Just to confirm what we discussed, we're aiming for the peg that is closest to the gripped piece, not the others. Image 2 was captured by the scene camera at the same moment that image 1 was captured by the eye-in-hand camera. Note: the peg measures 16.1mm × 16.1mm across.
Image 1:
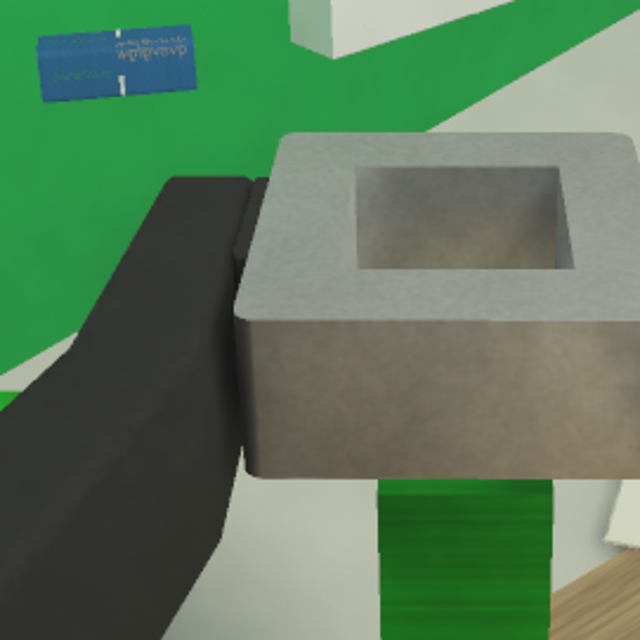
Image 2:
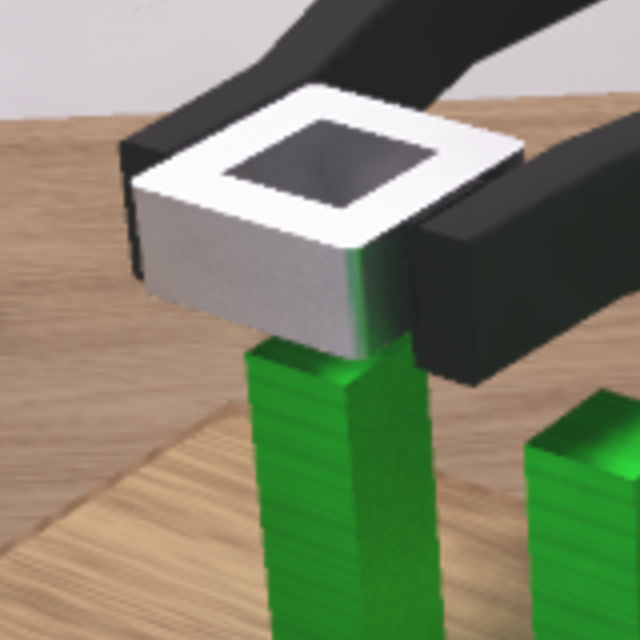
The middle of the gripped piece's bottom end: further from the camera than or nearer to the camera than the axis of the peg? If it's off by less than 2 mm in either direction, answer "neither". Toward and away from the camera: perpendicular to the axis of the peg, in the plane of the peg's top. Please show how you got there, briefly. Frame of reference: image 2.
Image 2: leading end at (340, 272), peg at (335, 342)
Image 1: leading end at (456, 360), peg at (465, 440)
Let g be the gap along the axis, d the offset away from image 2's camera, and s the offset to the right in image 2
s ≈ 1.3 mm
In image 2 it looks 8.8 mm out along the axis: 0.88 g + 0.47 d = 8.8
In image 1 it looks 7.2 mm out along the axis: 0.8 g - 0.45 d - 0.4 s = 7.2
Solving: g = 9.8 mm, d = 0.3 mm
Answer: neither

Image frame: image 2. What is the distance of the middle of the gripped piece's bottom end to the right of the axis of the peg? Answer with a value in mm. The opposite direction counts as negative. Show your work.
Leading end at (340, 272), peg at (335, 342)
Gap along the axis ≈ 9.8 mm
Pushed straight on, it lands at (345, 340)
Its miss has a component of 10.5 px to the right
Scale that way ≈ 8.01 px/mm
Offset = 10.5 / 8.01 = 1.3 mm
Answer: 1.3

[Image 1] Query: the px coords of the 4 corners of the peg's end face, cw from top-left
(385, 391), (543, 391), (554, 495), (376, 495)

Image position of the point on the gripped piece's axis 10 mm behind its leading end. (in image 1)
(456, 266)

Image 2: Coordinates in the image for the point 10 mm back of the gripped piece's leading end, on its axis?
(334, 200)

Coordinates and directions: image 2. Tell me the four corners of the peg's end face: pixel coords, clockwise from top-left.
(244, 352), (326, 301), (425, 332), (344, 385)

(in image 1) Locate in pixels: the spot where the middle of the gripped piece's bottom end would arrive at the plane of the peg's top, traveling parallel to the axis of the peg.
(456, 447)

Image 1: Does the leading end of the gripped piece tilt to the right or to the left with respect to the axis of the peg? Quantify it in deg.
0°

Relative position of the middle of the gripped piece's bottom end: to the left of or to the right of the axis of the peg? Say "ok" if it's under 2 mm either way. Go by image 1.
ok

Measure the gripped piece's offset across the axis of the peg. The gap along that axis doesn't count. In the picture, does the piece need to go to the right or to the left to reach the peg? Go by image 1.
It needs to go to the right.
